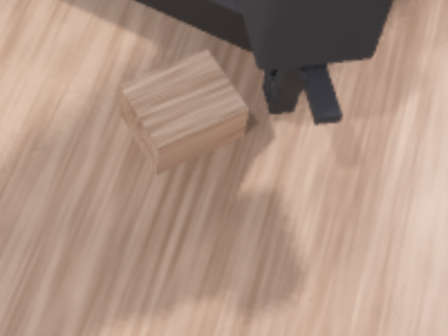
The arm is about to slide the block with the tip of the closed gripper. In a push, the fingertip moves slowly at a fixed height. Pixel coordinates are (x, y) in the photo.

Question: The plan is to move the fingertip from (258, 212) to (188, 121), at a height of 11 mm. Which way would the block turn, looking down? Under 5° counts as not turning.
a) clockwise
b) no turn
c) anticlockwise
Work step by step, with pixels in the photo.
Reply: In the photo, it goes mostly up.
The center of mass is at (182, 111).
The push's line passes through the center of mass.
Pushing up, through the center of mass, slides it with almost no turn.
Answer: b
